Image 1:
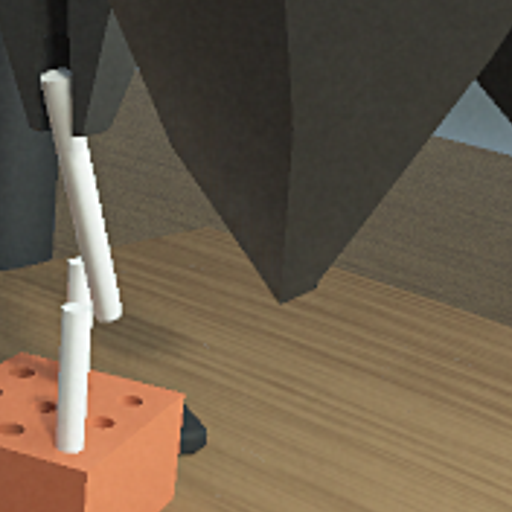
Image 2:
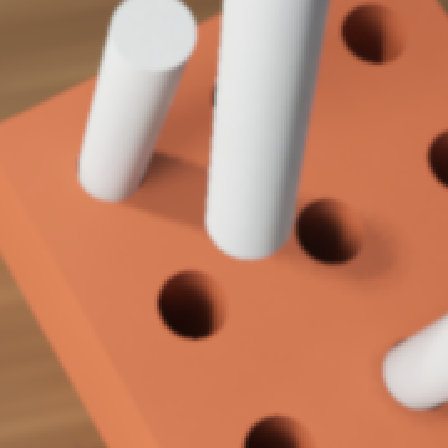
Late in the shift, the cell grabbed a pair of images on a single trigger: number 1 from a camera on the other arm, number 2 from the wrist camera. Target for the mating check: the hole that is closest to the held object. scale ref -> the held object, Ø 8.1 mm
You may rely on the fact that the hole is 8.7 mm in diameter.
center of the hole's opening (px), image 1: (100, 422)
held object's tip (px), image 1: (108, 314)
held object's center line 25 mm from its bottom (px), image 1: (92, 241)
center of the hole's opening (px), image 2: (192, 305)
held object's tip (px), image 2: (248, 228)
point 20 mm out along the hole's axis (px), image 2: (221, 264)
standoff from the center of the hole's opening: 34.4 mm
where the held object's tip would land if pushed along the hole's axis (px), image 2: (193, 305)
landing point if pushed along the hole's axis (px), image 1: (100, 422)
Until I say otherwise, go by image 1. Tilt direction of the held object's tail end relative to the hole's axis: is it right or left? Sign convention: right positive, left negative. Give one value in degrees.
-13
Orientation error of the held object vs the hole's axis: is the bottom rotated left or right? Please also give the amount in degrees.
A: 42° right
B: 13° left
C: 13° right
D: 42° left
C
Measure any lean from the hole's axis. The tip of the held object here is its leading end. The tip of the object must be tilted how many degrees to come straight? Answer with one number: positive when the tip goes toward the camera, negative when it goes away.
+16°
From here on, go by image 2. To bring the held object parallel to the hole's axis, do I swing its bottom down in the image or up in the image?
up
